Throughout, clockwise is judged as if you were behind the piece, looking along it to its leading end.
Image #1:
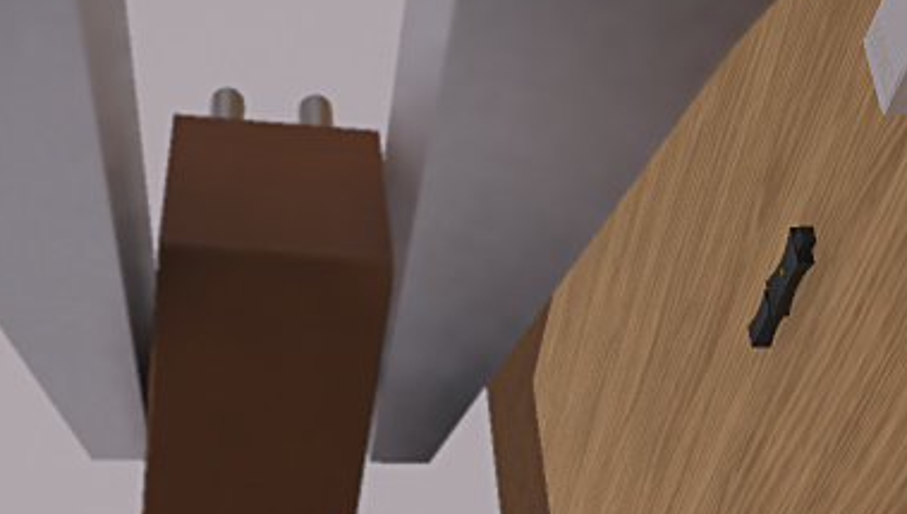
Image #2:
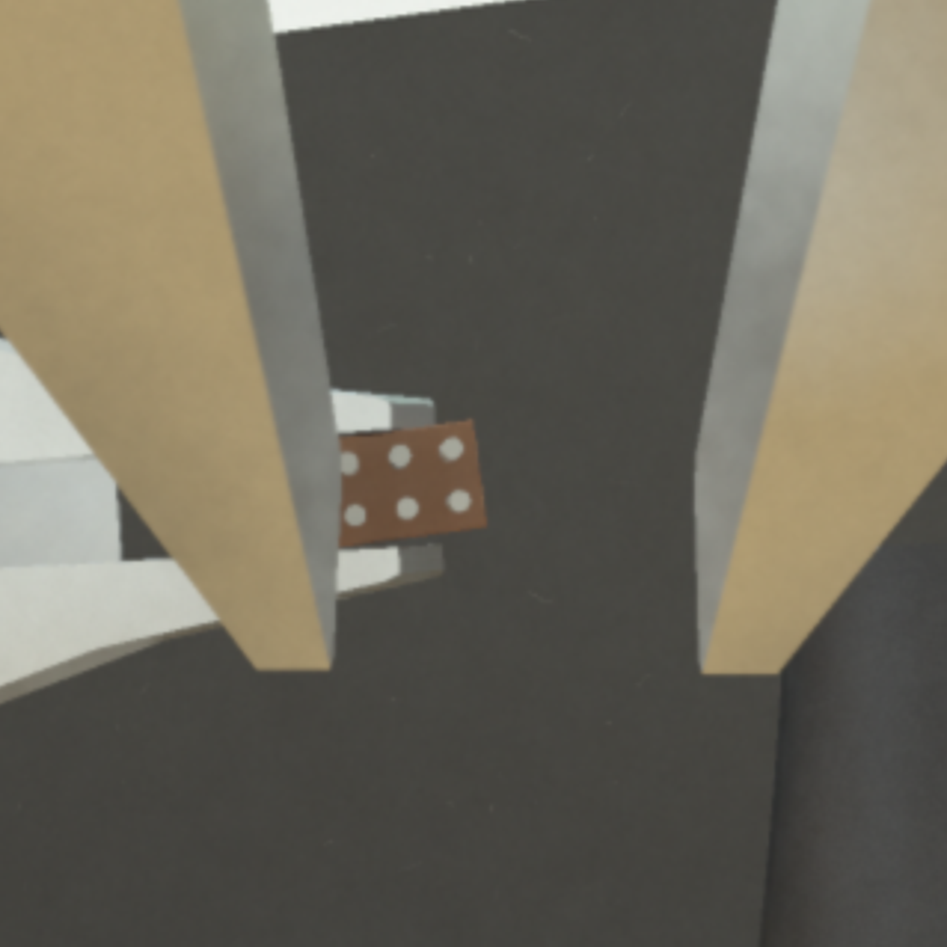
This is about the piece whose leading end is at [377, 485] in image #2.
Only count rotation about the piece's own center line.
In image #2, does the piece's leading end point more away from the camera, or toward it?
toward
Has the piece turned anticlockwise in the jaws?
no
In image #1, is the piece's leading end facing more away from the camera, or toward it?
away
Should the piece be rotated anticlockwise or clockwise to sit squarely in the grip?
anticlockwise
